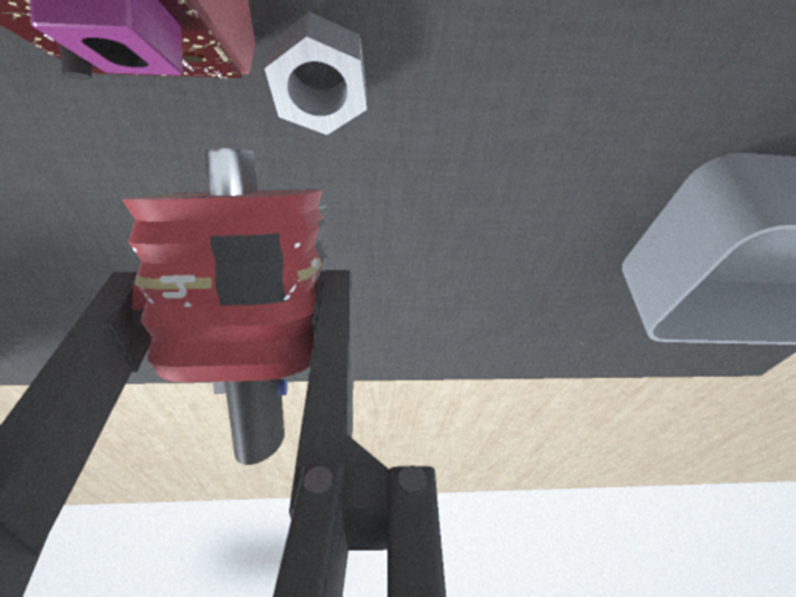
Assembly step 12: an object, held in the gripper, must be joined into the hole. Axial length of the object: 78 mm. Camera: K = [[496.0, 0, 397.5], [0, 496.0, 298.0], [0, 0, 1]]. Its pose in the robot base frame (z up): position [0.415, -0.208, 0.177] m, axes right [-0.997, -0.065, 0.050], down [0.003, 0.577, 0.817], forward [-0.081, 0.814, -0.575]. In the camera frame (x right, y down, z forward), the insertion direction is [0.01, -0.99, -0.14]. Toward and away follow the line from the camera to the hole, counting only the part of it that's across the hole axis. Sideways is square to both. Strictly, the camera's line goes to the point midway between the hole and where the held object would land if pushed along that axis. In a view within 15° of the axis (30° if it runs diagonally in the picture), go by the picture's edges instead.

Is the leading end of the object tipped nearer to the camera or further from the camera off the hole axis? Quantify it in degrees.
Nearer, 5 deg
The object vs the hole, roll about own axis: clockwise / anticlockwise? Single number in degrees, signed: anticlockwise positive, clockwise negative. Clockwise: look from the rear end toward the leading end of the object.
4
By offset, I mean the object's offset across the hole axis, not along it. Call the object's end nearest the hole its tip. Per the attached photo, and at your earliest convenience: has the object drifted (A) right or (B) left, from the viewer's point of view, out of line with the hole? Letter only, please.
A
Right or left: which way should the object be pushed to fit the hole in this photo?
It should be pushed to the left.
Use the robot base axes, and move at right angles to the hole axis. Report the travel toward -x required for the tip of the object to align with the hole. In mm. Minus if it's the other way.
-22.0
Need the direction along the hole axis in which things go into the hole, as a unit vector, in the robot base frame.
[0.00, -0.68, -0.73]
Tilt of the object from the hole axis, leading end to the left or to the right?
Left
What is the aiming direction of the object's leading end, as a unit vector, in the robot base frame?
[0.04, -0.76, -0.65]
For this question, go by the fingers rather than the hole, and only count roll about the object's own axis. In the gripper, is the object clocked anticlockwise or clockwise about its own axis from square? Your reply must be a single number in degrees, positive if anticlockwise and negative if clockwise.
0
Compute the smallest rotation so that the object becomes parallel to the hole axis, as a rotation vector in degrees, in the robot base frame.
[6, 2, -2]
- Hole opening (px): (117, 53)
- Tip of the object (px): (230, 150)
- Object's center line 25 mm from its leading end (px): (241, 253)
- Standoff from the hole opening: 19.2 mm
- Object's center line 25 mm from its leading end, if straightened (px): (234, 254)
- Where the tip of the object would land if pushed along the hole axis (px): (227, 66)
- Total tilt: 7 deg
